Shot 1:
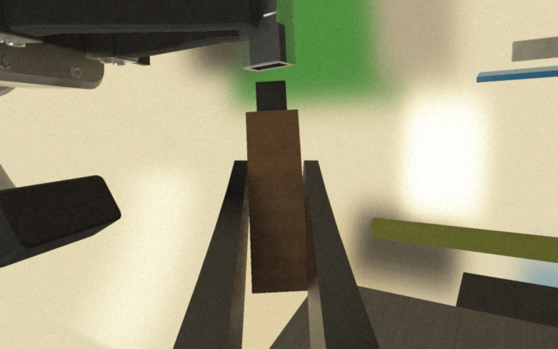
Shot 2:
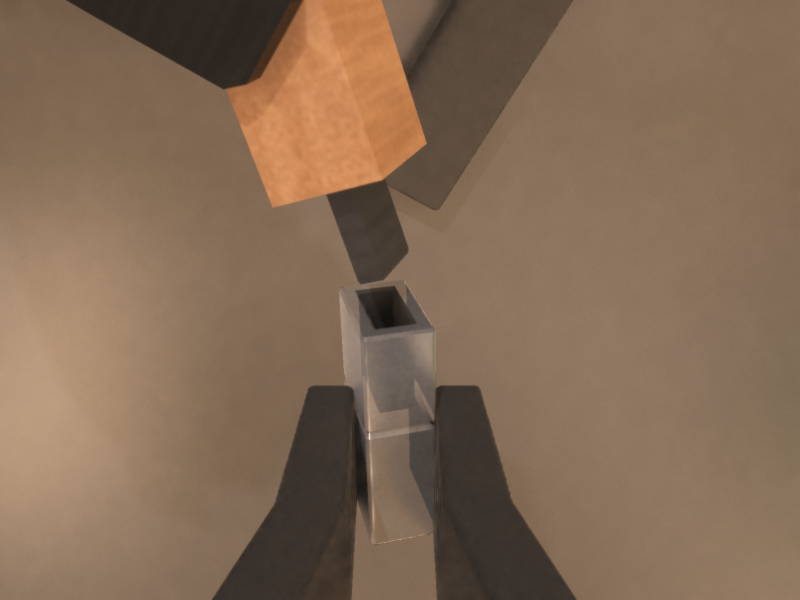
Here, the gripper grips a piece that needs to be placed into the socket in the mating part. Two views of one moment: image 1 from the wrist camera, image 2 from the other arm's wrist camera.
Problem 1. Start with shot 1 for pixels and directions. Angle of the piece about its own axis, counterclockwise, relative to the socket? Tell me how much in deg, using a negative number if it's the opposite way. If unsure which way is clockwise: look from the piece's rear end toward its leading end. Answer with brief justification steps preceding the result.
Across its leading end, its midline runs from (256, 84) to (284, 82)
Matched to the socket, that would run from (259, 87) to (282, 79)
So it's rolled about 34° clockwise
Answer: -34

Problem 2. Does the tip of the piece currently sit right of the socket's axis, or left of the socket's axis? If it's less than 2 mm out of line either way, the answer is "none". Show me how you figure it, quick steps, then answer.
Leading end at (270, 83), socket at (268, 66)
Gap along the axis ≈ 5.5 mm
Pushed straight in, it lands at (269, 66)
Its miss has a component of 1.1 px right
Scale that way ≈ 2.94 px/mm
Offset = 1.1 / 2.94 = 0.4 mm
Answer: none

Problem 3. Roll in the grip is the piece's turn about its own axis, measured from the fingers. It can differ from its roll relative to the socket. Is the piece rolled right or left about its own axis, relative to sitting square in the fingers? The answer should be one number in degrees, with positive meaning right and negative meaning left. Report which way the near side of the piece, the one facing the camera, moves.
-1

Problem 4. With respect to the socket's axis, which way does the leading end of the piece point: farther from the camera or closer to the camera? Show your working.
If it were straight, the piece would be seen about 82° from end-on
It's seen about 64° from end-on
Its rear end leans 82 - 64 = 18° closer to the camera, so its leading end points farther from the camera
Answer: Farther

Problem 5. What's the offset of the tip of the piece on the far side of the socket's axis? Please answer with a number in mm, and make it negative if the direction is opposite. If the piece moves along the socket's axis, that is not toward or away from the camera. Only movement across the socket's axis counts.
0.1

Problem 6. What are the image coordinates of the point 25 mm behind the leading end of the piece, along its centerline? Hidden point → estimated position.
(274, 153)

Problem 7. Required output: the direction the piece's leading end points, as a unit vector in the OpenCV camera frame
[-0.05, -0.98, 0.21]

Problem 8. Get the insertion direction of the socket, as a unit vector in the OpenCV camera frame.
[-0.05, -0.99, -0.10]

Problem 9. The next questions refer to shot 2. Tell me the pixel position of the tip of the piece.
(385, 267)

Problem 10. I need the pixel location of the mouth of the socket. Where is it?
(384, 306)

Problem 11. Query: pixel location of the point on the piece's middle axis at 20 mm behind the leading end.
(333, 121)

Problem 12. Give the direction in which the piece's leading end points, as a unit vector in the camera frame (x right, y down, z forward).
[0.31, 0.89, 0.34]

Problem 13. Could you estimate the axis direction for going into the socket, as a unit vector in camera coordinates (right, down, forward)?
[0.01, 0.89, 0.45]

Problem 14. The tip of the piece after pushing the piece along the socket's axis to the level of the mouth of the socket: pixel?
(386, 305)

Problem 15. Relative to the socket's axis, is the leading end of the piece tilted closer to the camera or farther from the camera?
Closer
